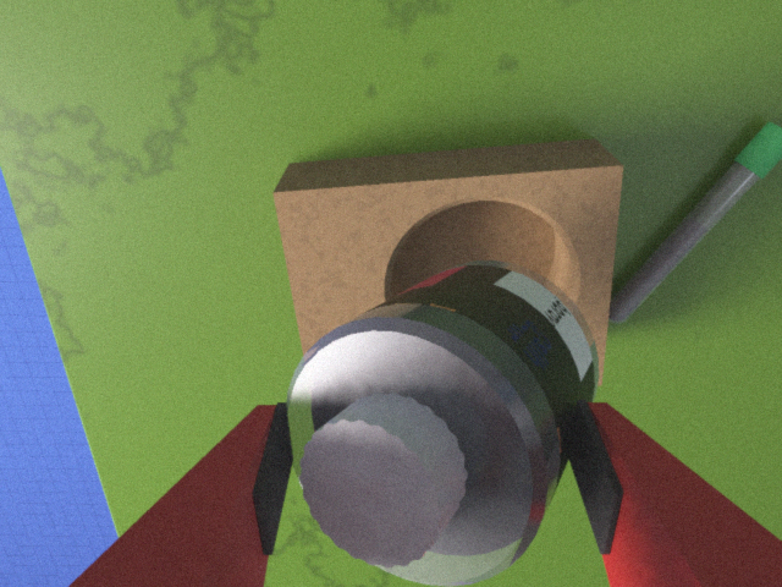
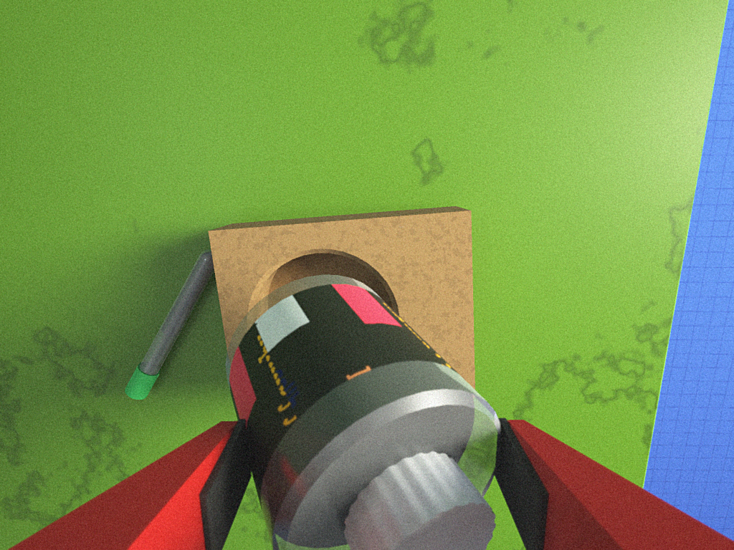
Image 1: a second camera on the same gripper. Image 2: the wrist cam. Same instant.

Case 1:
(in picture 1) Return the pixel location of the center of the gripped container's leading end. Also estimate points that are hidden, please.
(494, 358)
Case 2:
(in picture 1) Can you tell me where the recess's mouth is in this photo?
(481, 289)
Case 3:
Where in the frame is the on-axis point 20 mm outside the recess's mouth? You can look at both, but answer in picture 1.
(489, 323)
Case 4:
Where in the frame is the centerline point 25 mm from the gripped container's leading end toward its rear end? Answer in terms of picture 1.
(461, 393)
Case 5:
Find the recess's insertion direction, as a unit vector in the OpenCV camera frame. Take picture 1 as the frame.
[0.02, -0.48, 0.88]
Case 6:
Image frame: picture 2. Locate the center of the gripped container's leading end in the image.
(312, 349)
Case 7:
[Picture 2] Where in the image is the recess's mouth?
(323, 324)
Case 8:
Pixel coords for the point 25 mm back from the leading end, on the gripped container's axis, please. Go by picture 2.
(342, 400)
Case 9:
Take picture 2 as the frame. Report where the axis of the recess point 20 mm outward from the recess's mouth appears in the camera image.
(317, 343)
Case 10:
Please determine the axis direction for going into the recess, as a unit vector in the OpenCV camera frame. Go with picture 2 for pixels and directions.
[0.01, -0.22, 0.98]
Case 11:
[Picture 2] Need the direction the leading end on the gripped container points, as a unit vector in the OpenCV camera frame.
[-0.42, -0.40, 0.81]
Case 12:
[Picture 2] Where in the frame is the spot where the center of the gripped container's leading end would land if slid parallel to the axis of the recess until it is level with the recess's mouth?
(323, 316)
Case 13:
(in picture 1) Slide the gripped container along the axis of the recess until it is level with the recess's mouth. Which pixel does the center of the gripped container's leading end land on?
(480, 297)
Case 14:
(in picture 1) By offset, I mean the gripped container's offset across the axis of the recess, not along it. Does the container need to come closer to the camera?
Yes.
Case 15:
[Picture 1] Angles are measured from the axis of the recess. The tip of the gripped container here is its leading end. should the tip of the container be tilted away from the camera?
no
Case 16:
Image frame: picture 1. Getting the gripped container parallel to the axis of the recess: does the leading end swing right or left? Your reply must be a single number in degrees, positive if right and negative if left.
-21
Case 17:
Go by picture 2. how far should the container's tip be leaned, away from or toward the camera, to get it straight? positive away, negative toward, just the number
+5°
